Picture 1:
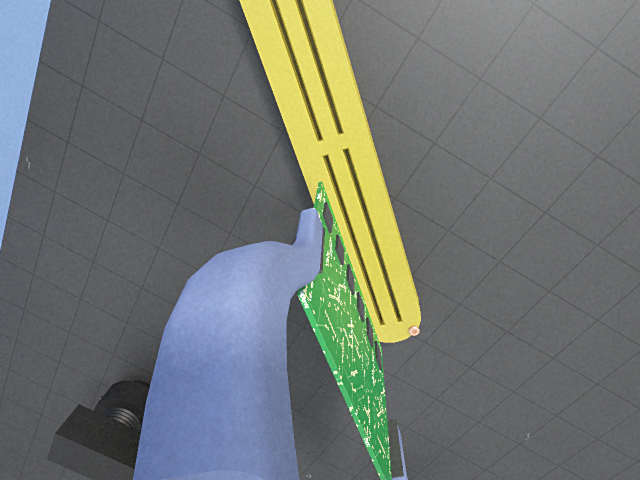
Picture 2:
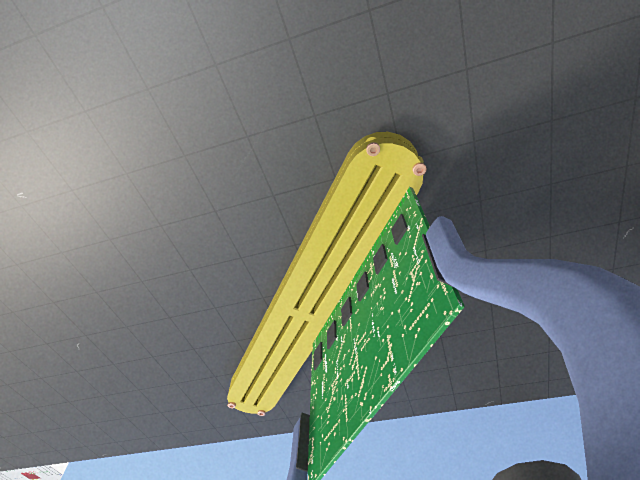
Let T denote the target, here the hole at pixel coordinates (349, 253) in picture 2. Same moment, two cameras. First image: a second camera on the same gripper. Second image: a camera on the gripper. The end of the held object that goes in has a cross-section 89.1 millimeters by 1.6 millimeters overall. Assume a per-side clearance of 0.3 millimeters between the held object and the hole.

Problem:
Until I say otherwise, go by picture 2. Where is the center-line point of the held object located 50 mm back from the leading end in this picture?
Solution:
[366, 364]
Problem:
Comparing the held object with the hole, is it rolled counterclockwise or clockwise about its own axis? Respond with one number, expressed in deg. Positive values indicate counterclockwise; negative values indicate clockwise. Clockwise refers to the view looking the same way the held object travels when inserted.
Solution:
-0.9
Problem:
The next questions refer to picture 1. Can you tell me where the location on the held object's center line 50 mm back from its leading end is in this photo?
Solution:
[353, 363]
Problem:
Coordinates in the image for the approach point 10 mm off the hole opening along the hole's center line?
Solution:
[355, 258]
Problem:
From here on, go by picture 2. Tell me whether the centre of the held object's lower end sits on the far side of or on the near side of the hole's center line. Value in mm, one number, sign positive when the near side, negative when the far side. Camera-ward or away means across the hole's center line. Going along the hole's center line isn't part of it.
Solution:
2
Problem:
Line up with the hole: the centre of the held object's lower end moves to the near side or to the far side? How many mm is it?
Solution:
Far side, 2 mm
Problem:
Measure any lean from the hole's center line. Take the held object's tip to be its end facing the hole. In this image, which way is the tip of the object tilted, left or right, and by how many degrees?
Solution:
Left, 1.6 degrees
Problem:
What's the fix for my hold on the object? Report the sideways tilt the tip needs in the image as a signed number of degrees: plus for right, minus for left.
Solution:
1.6°
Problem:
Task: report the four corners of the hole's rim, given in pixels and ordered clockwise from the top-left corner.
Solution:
[393, 177], [398, 179], [315, 313], [311, 311]
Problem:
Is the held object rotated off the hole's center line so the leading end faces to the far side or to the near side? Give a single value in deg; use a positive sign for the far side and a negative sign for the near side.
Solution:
5.8
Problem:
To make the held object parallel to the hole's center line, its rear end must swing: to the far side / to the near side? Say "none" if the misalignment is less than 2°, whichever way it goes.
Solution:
Far side
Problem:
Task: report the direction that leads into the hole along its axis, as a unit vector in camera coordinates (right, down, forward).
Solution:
[0.04, -0.61, 0.79]
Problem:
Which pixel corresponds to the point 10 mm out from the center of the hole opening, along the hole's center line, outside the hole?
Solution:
[349, 267]
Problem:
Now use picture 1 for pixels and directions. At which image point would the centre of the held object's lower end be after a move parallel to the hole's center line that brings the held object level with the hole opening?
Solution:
[355, 255]
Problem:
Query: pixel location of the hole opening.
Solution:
[356, 248]
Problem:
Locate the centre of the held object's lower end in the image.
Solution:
[353, 274]
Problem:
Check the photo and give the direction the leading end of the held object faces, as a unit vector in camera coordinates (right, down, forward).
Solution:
[0.08, -0.52, 0.85]
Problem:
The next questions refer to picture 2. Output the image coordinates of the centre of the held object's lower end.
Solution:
[356, 274]
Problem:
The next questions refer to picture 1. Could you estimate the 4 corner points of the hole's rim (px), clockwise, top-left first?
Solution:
[323, 160], [328, 159], [383, 322], [379, 323]
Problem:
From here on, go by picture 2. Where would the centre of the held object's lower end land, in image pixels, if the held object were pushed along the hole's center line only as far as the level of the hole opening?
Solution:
[355, 249]
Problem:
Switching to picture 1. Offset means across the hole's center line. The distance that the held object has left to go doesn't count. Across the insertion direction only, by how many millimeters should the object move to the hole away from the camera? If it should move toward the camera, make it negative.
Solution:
-4 mm
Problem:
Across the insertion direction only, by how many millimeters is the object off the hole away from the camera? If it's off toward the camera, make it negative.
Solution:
+4 mm
